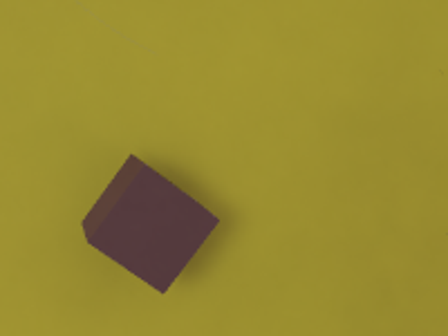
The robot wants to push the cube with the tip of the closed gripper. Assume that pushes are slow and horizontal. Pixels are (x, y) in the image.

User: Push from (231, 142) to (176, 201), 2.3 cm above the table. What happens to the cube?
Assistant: It slides along with almost no turn.
